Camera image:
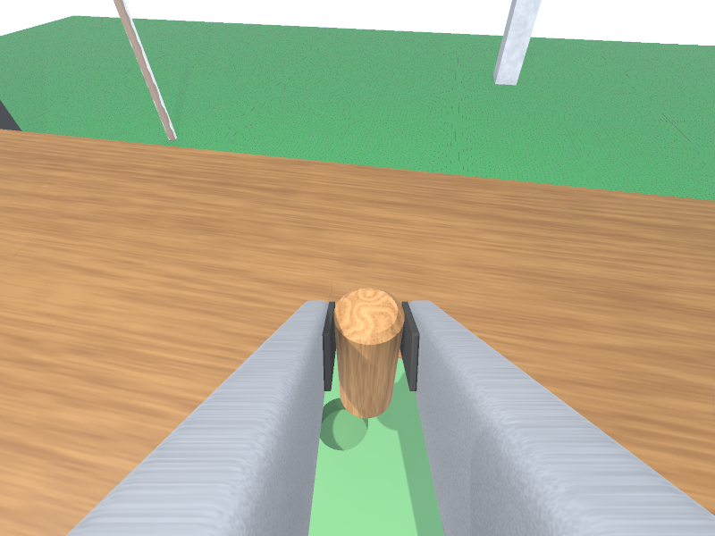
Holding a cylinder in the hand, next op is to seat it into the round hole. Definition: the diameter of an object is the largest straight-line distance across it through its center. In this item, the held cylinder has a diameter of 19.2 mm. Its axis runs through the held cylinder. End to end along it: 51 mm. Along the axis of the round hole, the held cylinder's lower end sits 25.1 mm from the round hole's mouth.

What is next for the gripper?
Shift the cylinder 10 mm left. Then slide it straight in.
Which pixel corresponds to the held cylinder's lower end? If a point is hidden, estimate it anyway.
(365, 394)
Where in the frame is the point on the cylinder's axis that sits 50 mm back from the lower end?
(369, 312)
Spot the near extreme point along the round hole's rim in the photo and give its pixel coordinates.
(342, 450)
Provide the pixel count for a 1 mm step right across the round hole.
2.4
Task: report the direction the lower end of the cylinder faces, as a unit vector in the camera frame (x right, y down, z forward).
[0.00, 0.70, 0.71]
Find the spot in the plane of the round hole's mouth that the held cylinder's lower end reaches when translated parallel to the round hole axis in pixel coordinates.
(364, 420)
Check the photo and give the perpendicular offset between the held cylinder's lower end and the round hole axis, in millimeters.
10 mm
